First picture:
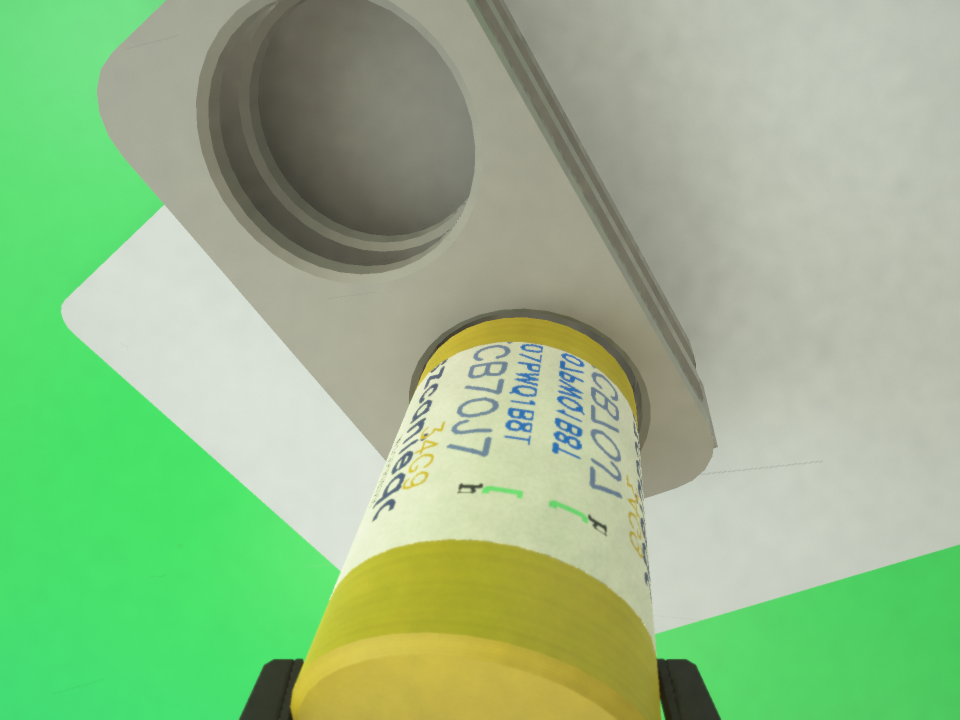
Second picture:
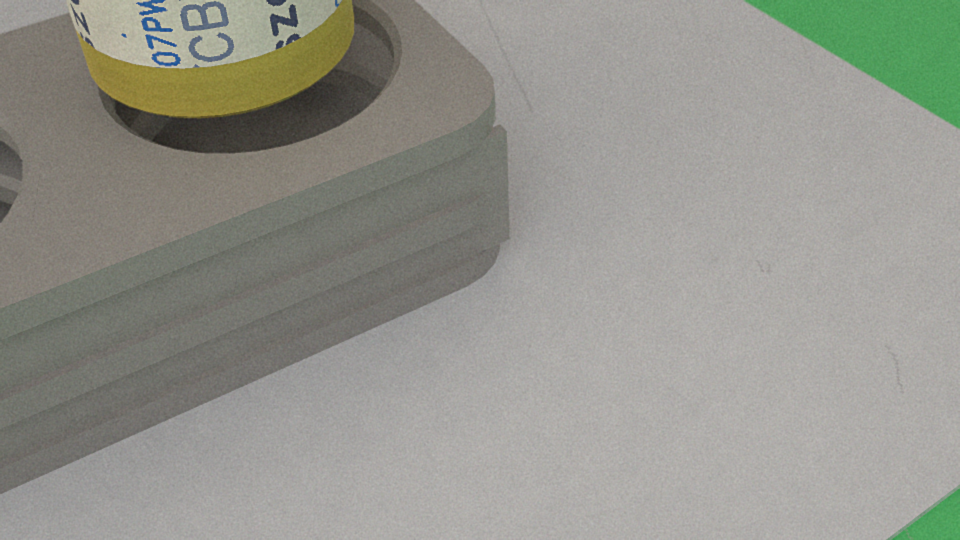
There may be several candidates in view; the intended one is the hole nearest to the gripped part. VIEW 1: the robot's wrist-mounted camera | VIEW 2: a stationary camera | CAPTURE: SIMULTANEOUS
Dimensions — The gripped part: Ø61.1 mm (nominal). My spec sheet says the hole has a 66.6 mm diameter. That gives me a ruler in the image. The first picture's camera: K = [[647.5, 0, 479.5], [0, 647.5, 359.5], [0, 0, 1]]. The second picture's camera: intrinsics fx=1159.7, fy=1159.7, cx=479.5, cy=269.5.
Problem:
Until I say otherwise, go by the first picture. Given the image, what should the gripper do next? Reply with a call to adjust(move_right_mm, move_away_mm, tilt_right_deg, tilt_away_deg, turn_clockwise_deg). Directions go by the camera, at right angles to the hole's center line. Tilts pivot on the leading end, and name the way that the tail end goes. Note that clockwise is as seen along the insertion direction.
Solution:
adjust(0.7, 5.6, 0, 0, 0)
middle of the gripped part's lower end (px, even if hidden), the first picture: [524, 408]
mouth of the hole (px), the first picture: [526, 415]
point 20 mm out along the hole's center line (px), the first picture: [519, 460]
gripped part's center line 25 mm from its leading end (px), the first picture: [515, 468]
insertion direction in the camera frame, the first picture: [0.15, -0.53, 0.83]
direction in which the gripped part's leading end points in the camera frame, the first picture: [0.15, -0.53, 0.83]
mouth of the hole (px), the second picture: [251, 58]
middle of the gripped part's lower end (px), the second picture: [223, 42]
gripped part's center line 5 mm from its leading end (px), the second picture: [219, 24]
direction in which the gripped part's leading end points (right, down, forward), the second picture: [0.04, 0.71, 0.70]
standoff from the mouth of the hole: 4.4 mm
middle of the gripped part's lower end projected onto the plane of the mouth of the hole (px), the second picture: [227, 59]
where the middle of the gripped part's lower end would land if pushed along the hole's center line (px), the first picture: [526, 399]
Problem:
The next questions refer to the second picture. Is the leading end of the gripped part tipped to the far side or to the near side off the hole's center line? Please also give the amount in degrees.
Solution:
0 degrees
